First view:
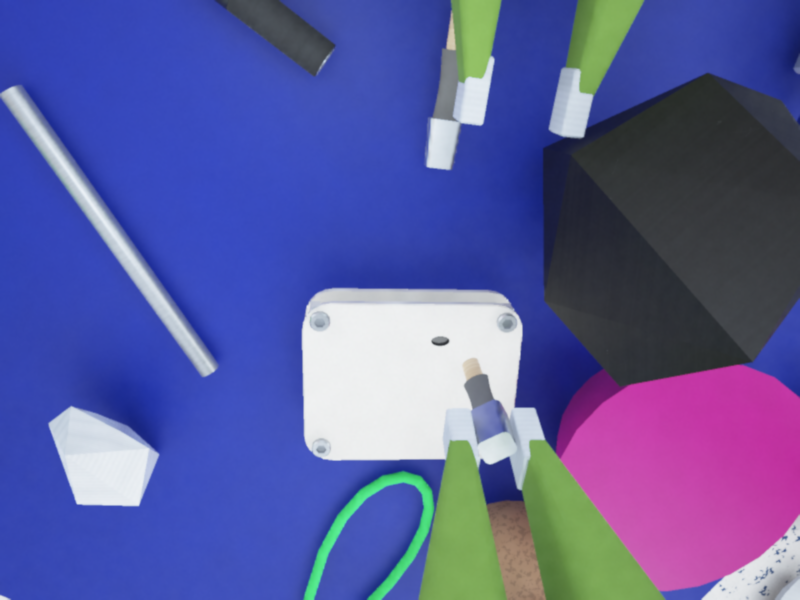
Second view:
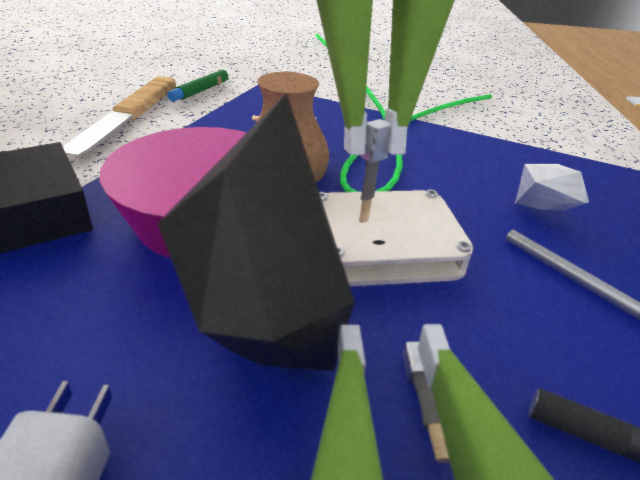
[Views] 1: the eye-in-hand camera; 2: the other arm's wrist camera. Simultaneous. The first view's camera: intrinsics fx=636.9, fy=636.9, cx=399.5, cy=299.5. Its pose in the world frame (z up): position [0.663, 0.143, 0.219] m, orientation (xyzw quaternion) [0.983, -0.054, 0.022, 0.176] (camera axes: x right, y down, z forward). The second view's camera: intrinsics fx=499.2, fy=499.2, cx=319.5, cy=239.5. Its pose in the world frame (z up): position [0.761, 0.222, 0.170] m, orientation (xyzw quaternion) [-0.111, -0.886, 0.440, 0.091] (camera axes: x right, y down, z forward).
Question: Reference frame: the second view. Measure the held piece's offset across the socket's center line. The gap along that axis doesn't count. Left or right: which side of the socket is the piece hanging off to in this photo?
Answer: left

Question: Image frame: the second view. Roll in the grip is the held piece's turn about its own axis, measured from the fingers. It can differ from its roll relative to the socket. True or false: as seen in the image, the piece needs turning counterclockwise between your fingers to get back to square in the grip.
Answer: False

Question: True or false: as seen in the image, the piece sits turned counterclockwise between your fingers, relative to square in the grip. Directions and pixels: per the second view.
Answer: True

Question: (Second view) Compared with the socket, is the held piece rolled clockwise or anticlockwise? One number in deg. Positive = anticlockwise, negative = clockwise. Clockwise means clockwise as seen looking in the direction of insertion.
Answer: 30

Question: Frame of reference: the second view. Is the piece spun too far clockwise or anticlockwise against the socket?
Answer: anticlockwise

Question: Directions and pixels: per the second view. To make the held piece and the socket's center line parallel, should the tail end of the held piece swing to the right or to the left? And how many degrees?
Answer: Left, 1°

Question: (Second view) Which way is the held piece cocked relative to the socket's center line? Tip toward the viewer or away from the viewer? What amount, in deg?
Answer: Toward, 1°
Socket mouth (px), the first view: (440, 341)
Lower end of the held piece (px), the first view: (469, 362)
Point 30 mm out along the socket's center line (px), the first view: (453, 386)
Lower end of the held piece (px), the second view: (363, 220)
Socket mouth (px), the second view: (379, 242)
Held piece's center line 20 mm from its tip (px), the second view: (370, 180)
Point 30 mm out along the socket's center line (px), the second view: (388, 184)
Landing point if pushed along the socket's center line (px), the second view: (361, 240)
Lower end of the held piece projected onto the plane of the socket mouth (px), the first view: (464, 347)
